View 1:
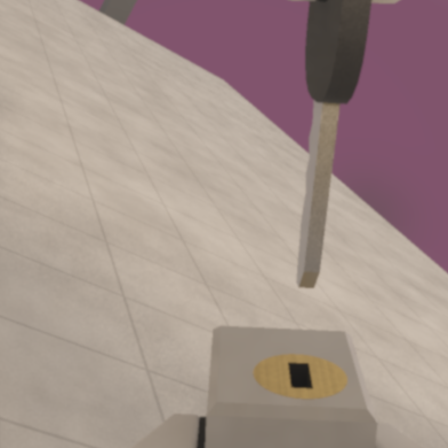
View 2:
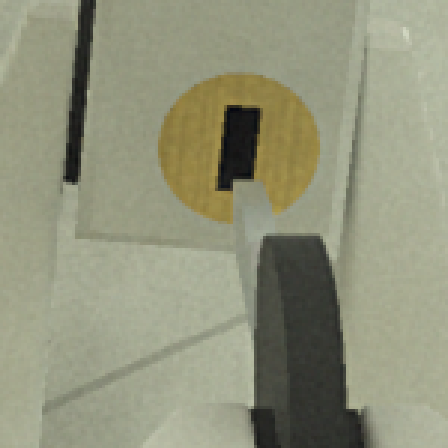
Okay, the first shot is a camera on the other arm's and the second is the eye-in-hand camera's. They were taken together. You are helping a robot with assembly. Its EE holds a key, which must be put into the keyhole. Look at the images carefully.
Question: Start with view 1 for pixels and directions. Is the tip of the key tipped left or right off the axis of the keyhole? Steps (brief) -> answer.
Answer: Tip at (305, 285)
30 mm back along its center line: (332, 43)
If it were straight, that would be at (322, 43)
The difference has a component of 9.7 px right
At about 8.67 px/mm, that's 9.7 / 8.67 = 1.1 mm
Its back end leans asin(1.1 / 30) = 2° that way, so its tip points left
Final answer: Left
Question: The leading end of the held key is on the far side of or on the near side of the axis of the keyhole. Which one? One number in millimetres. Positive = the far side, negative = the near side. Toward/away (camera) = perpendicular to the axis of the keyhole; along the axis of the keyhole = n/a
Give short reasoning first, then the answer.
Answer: View 1: tip at (305, 285), keyhole at (300, 375)
View 2: tip at (246, 193), keyhole at (238, 148)
Let g be the gap along the axis, d the offset away from view 1's camera, and s the offset to the right in view 1
s ≈ -0.2 mm
In view 1 it looks 11.2 mm out along the axis: 0.89 g + 0.46 d = 11.2
In view 2 it looks 3.2 mm out along the axis: 0.36 g - 0.88 d + 0.29 s = 3.2
Solving: g = 12.0 mm, d = 1.2 mm
Final answer: 1.2
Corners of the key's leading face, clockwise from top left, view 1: (296, 282), (311, 282), (314, 288), (298, 287)
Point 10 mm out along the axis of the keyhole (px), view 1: (305, 303)
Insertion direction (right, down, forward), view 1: [-0.04, 0.95, 0.30]
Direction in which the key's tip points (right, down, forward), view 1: [-0.07, 0.95, 0.30]
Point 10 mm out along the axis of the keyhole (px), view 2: (244, 199)
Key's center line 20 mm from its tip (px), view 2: (273, 320)
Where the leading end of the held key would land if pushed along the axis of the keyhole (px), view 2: (239, 132)
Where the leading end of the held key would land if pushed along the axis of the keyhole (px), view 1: (298, 370)
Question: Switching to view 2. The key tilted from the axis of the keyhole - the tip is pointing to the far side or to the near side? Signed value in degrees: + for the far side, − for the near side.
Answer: -1
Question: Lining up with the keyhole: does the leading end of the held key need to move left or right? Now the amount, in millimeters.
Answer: 0.2 mm left
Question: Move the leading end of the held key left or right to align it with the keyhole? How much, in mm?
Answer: 0.2 mm left
